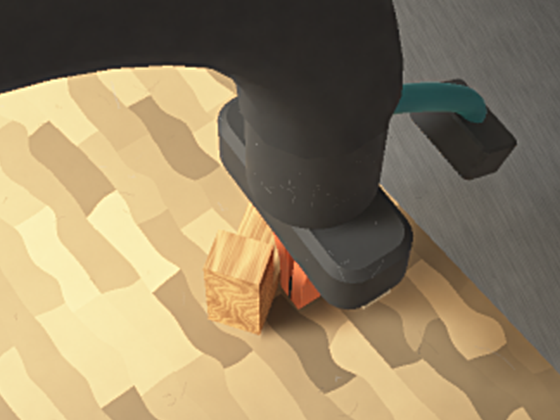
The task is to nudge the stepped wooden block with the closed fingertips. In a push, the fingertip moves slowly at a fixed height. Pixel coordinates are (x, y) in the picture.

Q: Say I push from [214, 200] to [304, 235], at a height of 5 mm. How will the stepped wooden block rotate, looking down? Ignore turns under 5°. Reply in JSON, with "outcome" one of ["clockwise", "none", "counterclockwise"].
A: {"outcome": "clockwise"}
